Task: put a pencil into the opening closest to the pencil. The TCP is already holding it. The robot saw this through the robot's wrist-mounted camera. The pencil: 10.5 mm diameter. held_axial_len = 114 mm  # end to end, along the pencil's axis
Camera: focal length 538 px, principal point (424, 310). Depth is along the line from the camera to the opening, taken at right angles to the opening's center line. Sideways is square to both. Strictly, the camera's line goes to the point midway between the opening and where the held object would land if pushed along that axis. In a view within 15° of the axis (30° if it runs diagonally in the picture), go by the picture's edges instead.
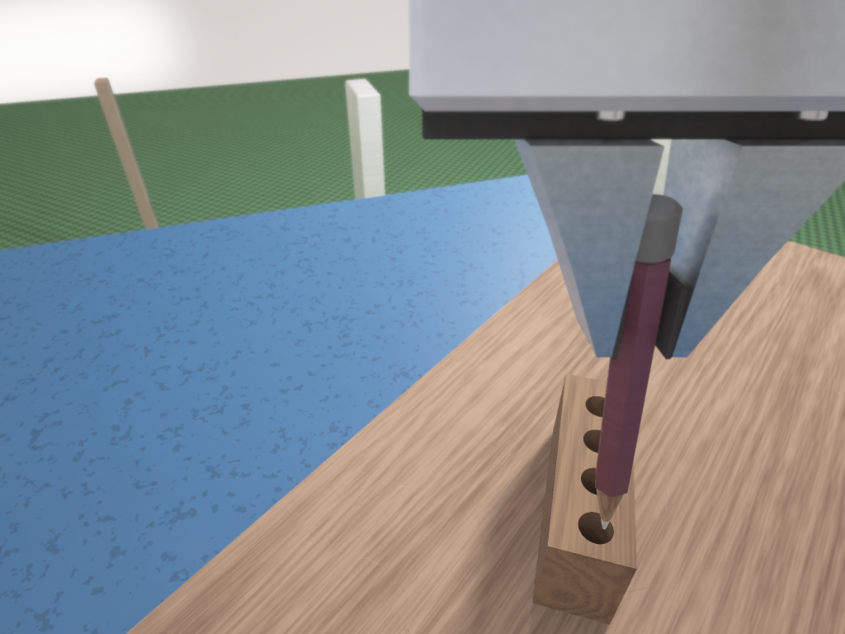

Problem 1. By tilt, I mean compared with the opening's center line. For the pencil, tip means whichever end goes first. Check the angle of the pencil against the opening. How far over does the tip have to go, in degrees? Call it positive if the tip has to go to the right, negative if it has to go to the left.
-6°

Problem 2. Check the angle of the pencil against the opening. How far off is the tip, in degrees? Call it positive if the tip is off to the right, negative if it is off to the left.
+6°

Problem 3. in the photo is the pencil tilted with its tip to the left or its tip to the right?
right

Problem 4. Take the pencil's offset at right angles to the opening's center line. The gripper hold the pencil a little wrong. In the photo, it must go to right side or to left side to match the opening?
Left side

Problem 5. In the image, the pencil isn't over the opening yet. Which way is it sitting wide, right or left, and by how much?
Right, 2.3 mm

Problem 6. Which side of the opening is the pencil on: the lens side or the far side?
the lens side
